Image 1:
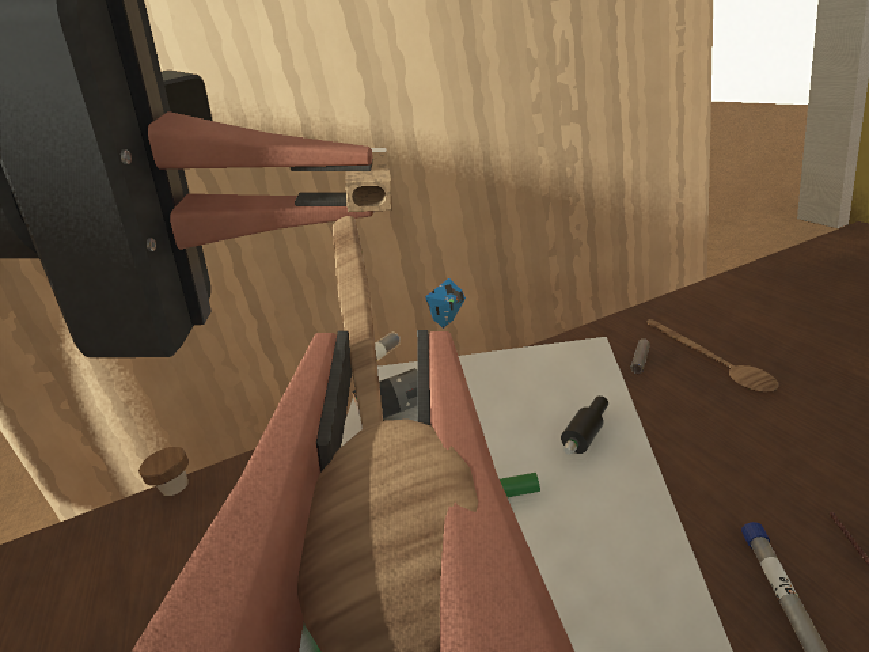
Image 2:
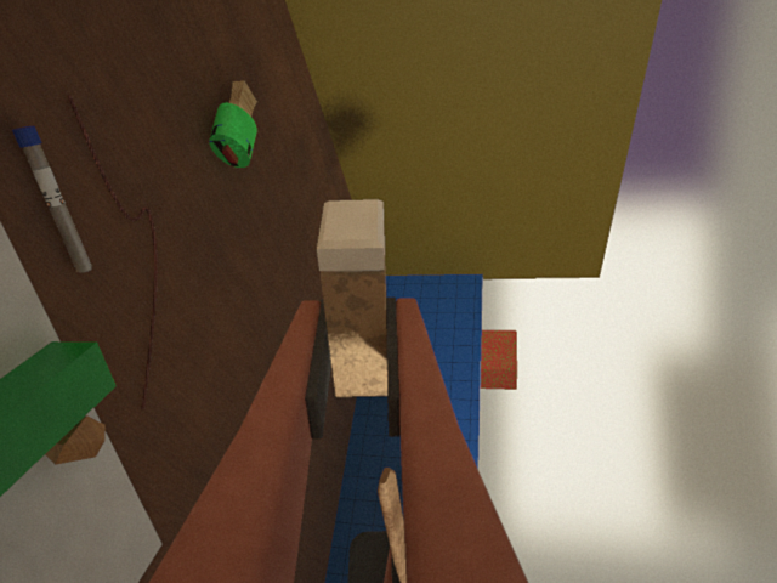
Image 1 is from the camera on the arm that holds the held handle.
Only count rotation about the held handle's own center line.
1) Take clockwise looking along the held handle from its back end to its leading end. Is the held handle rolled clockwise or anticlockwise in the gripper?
Anticlockwise
